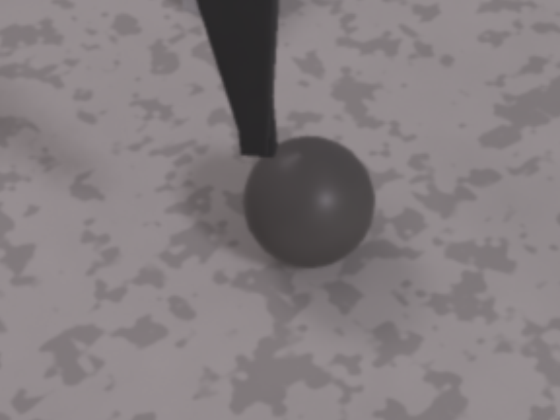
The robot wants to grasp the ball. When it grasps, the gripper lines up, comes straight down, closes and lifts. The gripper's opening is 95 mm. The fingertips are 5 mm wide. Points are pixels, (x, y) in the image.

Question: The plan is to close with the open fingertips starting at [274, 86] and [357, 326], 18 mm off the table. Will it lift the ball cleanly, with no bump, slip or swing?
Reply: Yes
